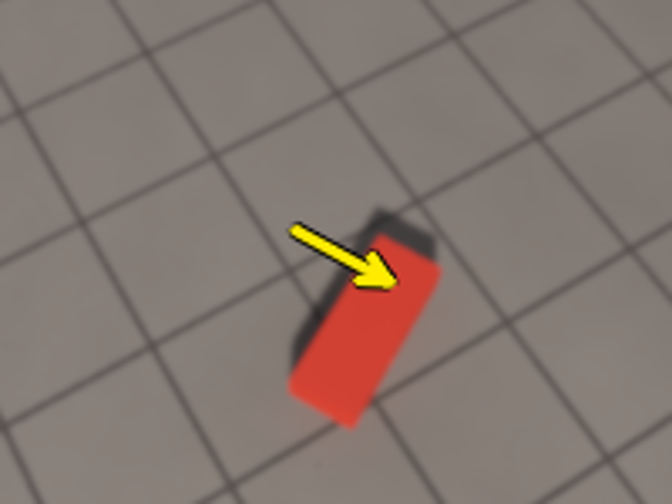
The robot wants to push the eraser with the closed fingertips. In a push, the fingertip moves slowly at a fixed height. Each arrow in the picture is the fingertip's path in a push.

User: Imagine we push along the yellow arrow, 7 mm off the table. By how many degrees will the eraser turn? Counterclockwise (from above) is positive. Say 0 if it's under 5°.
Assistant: -33

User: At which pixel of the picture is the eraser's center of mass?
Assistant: [366, 330]

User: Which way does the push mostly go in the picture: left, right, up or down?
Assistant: right

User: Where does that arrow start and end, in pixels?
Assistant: From [295, 230] to [388, 281]
